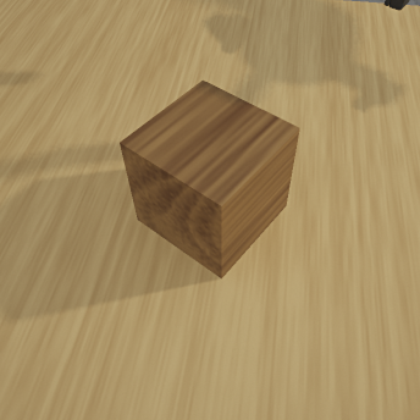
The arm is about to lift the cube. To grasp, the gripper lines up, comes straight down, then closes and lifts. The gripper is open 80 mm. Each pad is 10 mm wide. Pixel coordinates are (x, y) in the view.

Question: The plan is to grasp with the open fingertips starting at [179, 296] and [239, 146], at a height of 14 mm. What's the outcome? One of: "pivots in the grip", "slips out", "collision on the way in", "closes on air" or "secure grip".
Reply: secure grip
